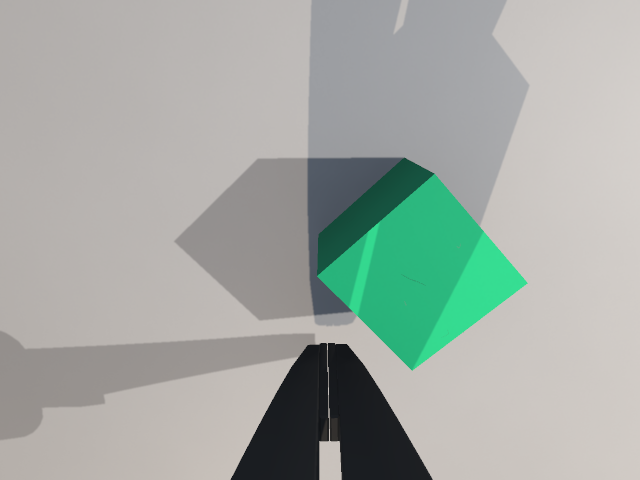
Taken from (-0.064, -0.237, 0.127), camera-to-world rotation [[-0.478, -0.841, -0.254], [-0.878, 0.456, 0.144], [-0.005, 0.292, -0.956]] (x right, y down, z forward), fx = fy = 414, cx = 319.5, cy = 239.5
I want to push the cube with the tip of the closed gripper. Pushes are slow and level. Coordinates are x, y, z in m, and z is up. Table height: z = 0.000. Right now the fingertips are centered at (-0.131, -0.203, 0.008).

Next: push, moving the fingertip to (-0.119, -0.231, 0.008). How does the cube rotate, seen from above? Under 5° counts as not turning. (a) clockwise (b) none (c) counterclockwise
c
